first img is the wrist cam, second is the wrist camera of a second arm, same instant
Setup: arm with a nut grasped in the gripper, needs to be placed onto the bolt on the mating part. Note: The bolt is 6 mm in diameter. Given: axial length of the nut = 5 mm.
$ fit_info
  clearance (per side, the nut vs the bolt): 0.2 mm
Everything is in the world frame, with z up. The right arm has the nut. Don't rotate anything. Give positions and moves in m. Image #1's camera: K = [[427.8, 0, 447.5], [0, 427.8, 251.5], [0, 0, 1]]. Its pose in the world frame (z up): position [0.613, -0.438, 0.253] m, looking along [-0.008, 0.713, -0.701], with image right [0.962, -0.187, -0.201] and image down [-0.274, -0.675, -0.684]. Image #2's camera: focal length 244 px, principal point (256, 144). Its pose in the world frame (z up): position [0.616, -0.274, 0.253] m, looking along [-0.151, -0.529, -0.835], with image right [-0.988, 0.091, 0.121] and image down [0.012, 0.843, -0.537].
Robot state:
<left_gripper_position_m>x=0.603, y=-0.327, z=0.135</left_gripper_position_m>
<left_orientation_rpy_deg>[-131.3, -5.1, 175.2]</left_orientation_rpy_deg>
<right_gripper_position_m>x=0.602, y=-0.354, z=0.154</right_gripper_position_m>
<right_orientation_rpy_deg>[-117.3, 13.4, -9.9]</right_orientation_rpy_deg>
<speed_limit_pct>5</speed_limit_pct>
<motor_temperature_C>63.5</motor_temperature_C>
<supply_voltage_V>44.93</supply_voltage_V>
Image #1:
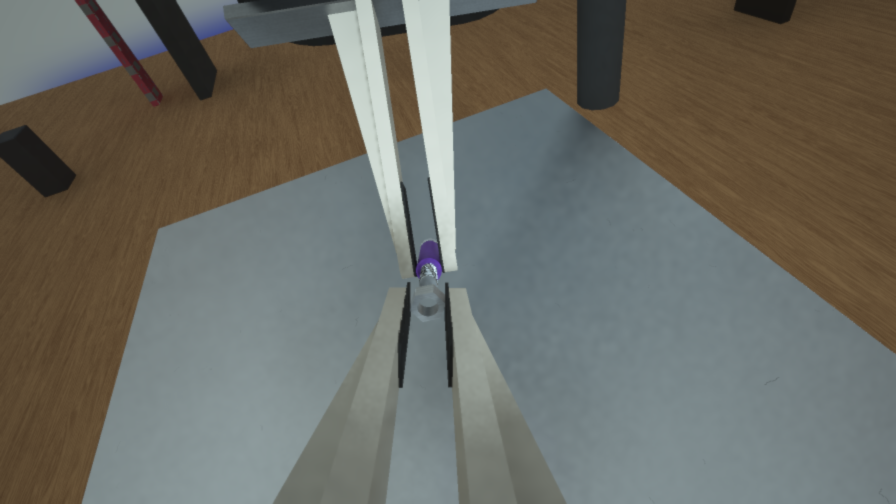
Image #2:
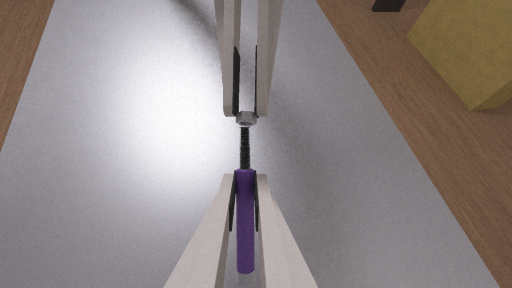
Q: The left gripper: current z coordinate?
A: 0.135 m
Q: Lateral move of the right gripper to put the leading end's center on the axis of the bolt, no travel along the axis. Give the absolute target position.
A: x=0.603, y=-0.352, z=0.157
